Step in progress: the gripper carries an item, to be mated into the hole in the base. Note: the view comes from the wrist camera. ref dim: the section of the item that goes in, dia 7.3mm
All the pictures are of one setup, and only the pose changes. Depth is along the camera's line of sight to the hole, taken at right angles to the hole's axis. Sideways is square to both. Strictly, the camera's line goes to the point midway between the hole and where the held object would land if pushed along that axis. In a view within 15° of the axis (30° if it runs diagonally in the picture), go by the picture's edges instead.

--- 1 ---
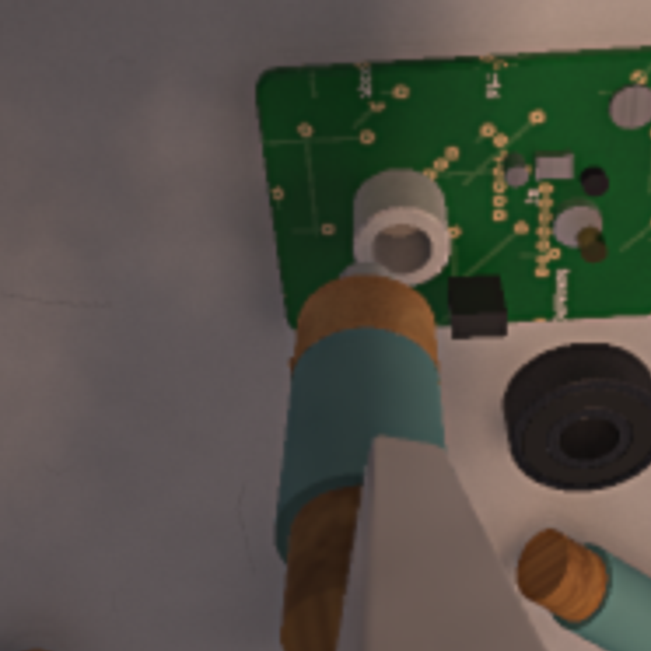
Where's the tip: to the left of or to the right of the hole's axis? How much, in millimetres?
Left, 4.6 mm
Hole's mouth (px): (401, 249)
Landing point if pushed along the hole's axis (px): (366, 235)
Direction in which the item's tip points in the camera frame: [-0.01, -0.50, 0.87]

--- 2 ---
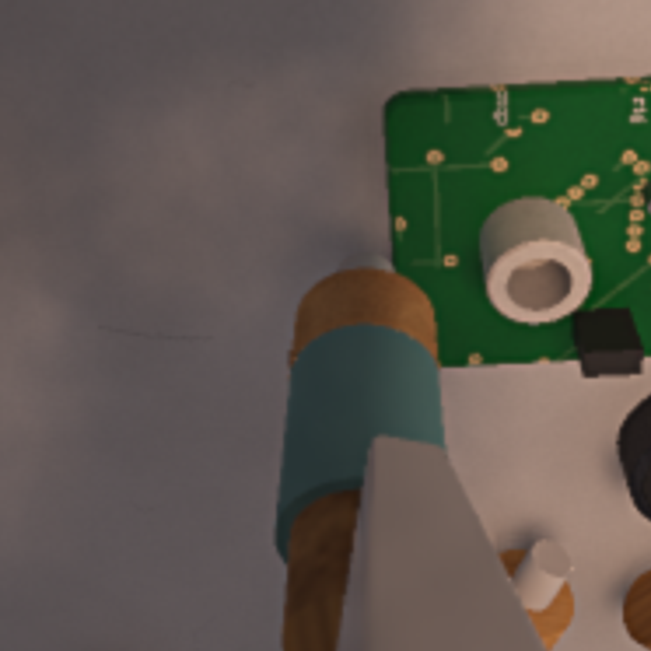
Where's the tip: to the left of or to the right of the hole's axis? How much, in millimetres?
Left, 21.0 mm
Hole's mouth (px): (539, 285)
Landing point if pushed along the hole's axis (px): (365, 268)
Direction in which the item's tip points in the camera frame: [-0.02, -0.53, 0.85]

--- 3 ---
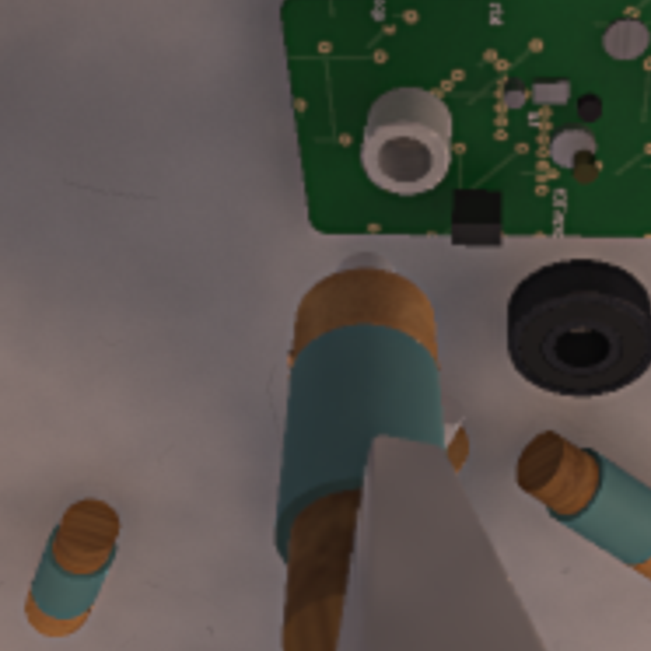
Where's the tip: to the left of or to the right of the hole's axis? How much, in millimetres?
Left, 2.9 mm
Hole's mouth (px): (404, 160)
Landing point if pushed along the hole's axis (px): (386, 143)
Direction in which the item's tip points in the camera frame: [-0.02, -0.53, 0.85]

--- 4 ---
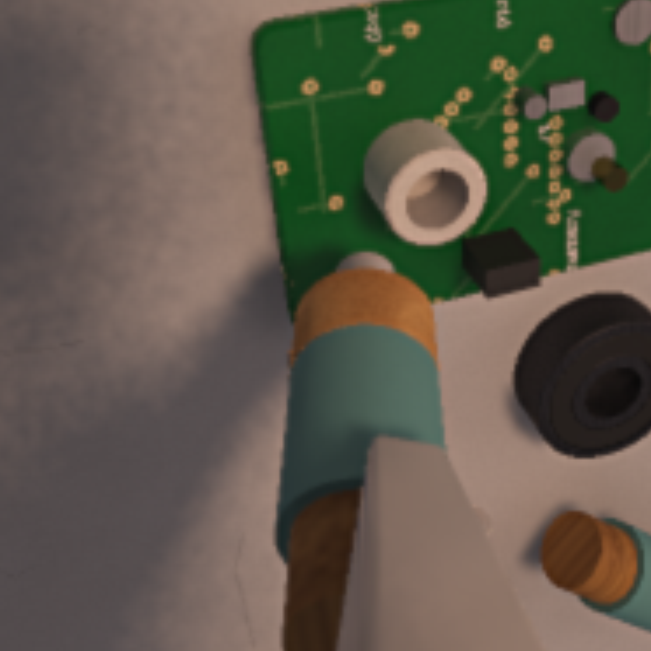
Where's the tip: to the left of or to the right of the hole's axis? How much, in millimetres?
Left, 12.4 mm
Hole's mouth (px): (437, 199)
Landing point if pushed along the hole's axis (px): (362, 270)
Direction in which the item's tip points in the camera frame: [-0.02, -0.53, 0.85]

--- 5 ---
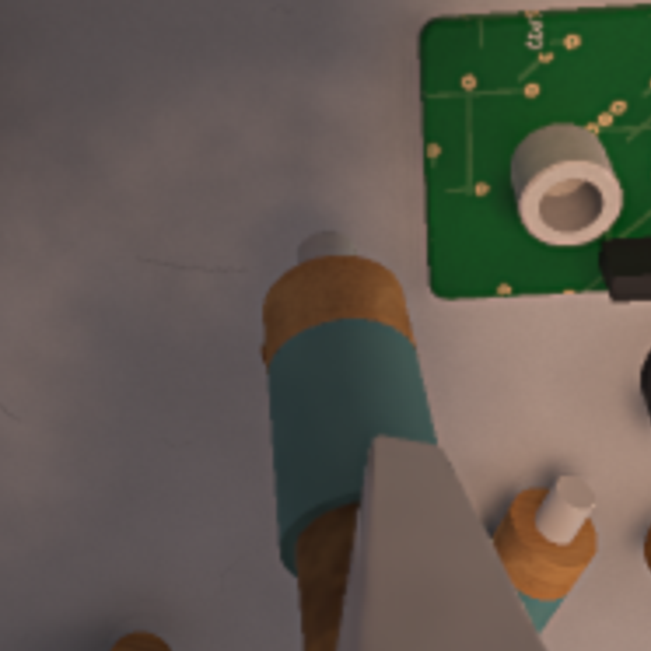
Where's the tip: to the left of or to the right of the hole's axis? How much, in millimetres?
Left, 30.5 mm
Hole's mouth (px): (571, 206)
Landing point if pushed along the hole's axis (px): (328, 207)
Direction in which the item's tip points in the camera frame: [-0.15, -0.62, 0.77]

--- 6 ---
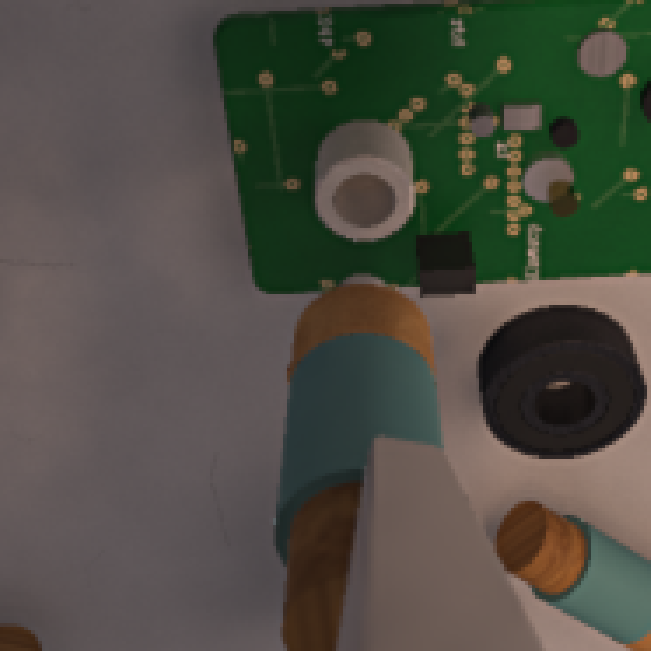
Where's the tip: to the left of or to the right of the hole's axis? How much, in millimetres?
Left, 0.2 mm
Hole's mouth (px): (364, 200)
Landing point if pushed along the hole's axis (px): (362, 244)
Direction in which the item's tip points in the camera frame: [-0.03, -0.45, 0.89]
